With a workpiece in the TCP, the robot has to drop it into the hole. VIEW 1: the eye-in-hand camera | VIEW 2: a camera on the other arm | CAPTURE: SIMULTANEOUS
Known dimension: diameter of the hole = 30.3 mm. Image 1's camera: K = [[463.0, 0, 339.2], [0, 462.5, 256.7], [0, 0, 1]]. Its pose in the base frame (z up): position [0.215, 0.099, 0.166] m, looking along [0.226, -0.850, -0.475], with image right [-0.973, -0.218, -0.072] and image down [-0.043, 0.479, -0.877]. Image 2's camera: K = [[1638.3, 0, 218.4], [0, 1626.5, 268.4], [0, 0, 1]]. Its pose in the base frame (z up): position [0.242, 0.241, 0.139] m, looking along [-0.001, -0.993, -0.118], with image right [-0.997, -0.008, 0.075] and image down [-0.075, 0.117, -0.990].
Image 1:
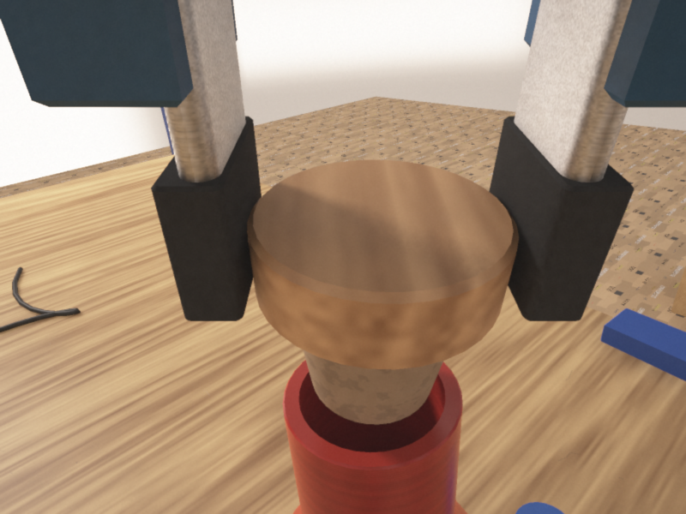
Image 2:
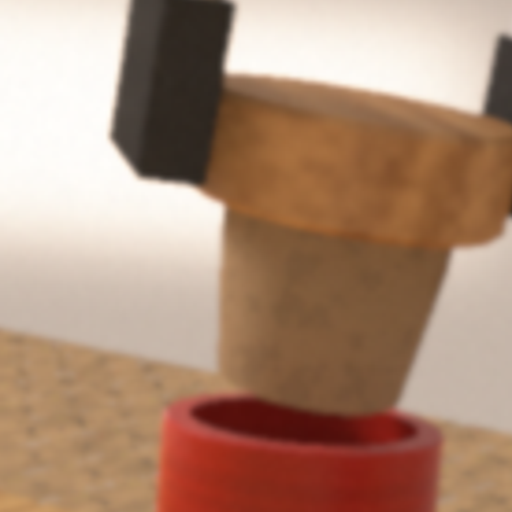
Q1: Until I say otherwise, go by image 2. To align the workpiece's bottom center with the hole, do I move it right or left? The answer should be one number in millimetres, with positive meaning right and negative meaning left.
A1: -0.2

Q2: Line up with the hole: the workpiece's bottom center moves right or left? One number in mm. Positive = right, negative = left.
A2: -0.2

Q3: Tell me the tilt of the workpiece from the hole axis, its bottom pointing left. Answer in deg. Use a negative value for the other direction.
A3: 6

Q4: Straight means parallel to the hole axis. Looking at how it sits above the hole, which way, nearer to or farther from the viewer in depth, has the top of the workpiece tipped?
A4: Toward the viewer

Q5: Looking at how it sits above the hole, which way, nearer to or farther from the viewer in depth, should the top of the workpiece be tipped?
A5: Away from the viewer
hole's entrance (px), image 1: (371, 390)
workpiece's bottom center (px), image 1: (371, 372)
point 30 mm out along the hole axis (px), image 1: (364, 266)
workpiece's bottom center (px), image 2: (308, 382)
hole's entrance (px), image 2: (303, 420)
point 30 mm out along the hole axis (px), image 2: (322, 194)
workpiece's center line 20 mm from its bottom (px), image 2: (336, 236)
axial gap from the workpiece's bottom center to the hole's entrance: 5.1 mm
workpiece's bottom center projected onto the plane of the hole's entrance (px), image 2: (305, 420)
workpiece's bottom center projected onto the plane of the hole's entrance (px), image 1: (372, 390)
